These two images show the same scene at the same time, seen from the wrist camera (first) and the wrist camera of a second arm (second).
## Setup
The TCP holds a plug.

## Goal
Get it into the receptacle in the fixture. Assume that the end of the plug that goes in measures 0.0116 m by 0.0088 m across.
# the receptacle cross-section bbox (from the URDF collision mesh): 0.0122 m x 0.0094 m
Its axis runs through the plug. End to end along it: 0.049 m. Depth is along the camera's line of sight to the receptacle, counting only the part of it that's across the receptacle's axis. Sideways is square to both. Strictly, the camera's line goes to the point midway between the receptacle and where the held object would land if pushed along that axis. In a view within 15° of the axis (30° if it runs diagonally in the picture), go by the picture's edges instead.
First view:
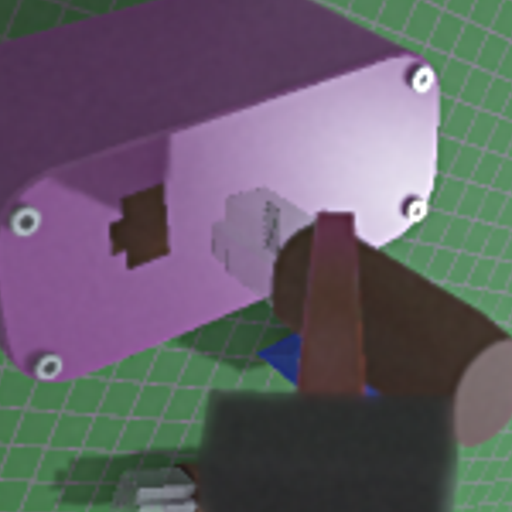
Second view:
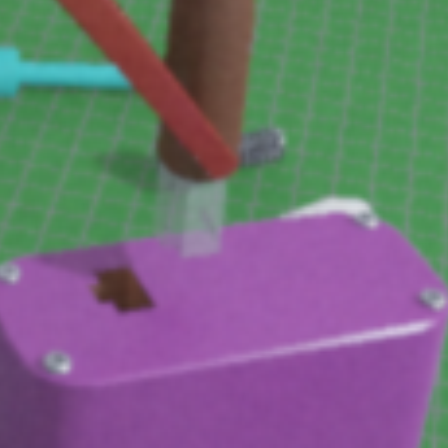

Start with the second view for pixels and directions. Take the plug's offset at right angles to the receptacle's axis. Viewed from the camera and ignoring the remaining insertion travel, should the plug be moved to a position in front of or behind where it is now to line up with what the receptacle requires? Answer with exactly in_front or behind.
in_front
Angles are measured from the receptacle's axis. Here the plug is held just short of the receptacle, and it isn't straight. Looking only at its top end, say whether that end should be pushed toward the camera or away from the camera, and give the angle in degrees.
Toward the camera, 3°
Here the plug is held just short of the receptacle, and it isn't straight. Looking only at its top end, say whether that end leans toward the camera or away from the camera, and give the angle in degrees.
Away from the camera, 3°
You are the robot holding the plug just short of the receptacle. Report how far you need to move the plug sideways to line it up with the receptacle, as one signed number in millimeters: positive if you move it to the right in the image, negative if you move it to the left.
-10 mm
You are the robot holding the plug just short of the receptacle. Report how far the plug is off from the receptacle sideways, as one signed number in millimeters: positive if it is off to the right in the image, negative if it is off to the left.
+10 mm
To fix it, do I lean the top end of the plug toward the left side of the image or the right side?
Right side
